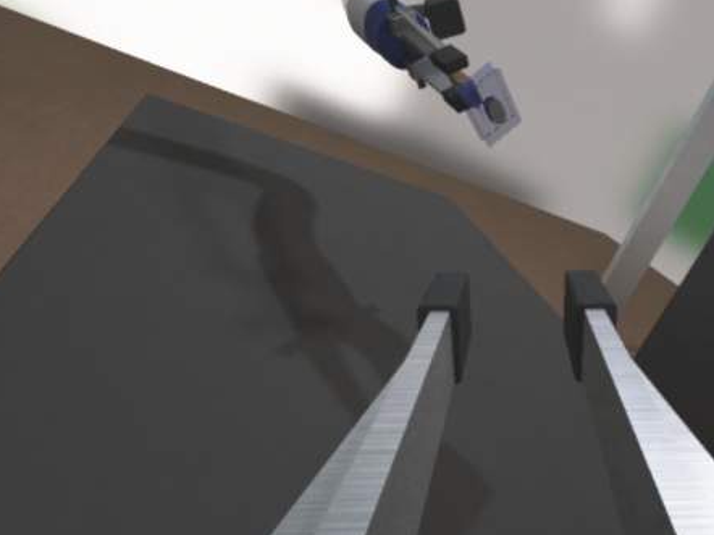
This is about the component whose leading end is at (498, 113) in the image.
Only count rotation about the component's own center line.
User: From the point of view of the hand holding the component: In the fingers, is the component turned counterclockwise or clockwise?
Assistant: clockwise

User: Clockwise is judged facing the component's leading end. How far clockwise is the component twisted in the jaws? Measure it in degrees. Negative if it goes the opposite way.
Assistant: -13

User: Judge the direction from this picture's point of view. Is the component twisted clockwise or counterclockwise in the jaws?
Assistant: counterclockwise
